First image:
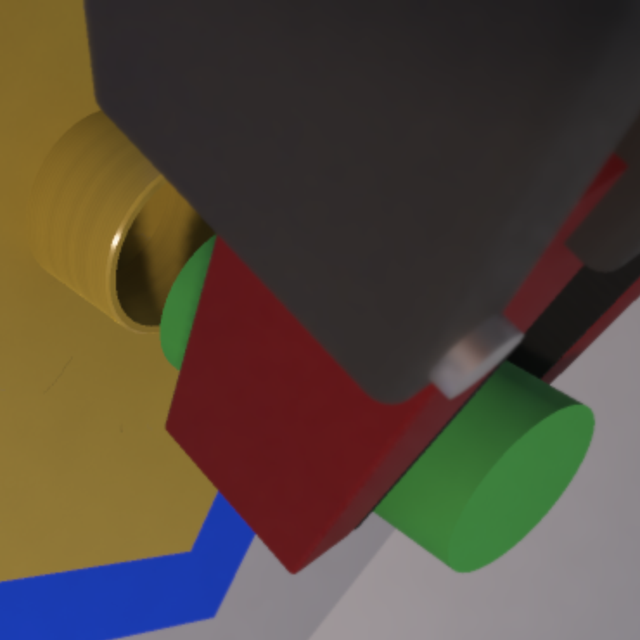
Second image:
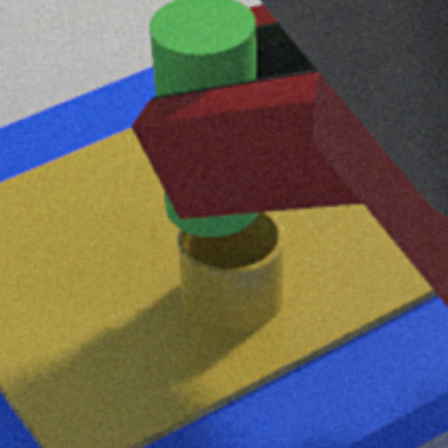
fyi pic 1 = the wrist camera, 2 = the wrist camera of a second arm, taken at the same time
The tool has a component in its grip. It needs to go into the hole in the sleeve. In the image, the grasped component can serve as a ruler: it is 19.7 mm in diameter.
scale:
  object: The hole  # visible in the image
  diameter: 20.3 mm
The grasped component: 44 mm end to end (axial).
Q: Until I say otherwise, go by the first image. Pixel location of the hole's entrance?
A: [180, 250]
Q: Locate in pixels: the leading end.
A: [222, 300]
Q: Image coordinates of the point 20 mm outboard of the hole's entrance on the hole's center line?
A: [293, 321]
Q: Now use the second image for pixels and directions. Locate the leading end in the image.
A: [212, 205]
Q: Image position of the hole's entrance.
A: [230, 236]
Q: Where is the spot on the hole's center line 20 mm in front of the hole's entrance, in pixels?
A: [227, 161]
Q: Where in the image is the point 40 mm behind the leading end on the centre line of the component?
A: [203, 43]
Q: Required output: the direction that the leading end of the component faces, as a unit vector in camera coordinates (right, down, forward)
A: [0.04, 0.71, 0.70]
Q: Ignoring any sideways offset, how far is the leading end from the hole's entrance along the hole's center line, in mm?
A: 7.5 mm
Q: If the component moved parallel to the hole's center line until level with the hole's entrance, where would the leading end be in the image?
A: [214, 232]
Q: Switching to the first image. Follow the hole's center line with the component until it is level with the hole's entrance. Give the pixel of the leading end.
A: [183, 274]
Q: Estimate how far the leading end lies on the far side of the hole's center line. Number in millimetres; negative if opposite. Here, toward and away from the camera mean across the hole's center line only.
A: 3.0
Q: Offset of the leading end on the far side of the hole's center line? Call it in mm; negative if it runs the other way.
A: 3.0
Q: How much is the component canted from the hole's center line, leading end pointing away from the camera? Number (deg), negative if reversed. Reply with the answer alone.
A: 0
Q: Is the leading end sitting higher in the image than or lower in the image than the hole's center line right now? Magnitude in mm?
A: lower, 2.2 mm
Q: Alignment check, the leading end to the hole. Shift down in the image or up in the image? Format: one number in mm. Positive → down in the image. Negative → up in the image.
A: -2.2
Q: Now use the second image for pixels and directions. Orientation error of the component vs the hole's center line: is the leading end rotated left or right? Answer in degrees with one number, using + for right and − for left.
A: 0
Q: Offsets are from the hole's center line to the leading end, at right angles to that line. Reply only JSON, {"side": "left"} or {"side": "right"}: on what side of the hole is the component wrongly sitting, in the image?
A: {"side": "left"}
